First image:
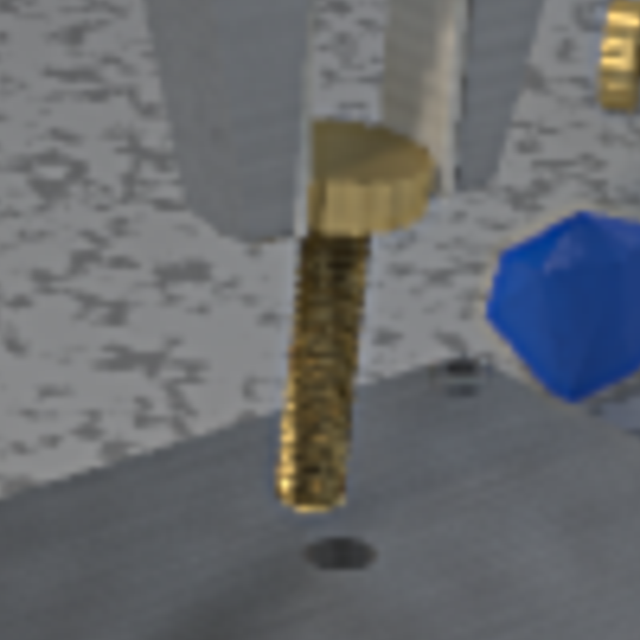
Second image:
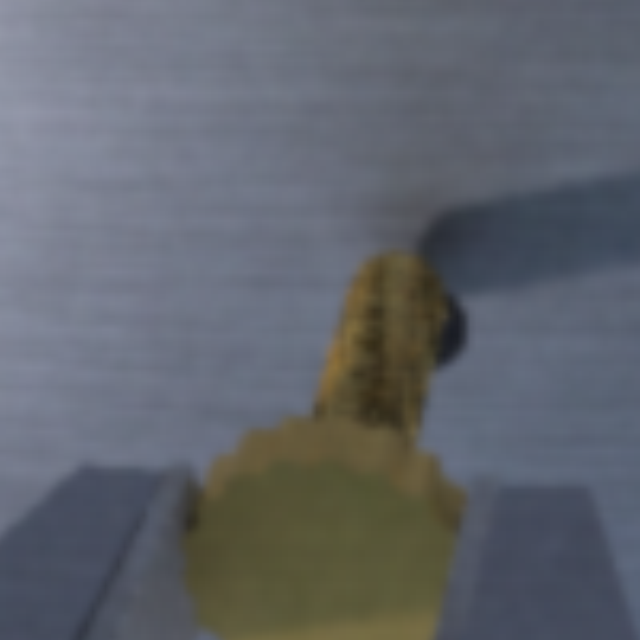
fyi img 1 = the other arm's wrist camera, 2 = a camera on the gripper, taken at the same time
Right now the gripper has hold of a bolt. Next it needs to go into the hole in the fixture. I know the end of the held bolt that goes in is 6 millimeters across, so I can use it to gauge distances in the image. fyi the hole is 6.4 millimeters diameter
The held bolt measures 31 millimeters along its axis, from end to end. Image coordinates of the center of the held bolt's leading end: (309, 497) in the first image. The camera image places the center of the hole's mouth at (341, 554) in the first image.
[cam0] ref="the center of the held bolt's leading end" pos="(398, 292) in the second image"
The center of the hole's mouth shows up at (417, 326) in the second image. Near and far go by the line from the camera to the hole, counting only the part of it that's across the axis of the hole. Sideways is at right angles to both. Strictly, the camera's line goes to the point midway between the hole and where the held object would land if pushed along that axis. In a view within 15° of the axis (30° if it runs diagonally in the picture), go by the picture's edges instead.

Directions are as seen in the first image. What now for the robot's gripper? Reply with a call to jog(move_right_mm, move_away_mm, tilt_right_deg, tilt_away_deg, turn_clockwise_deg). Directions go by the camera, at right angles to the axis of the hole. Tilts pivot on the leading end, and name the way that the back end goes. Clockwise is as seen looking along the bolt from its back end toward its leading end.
jog(2.8, -2.9, -4, 1, 0)
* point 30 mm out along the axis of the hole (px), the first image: (349, 215)
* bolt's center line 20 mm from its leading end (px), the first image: (331, 277)
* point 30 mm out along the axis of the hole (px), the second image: (324, 571)
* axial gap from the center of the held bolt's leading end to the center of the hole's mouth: 0.38 cm
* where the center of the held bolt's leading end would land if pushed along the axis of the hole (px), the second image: (409, 267)
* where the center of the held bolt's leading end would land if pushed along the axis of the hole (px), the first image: (308, 538)
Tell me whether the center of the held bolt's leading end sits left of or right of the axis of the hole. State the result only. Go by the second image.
left
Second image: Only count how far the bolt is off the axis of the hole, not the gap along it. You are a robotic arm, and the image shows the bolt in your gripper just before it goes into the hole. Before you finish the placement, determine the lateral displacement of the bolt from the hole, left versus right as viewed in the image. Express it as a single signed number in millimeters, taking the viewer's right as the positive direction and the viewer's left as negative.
-1.8 mm
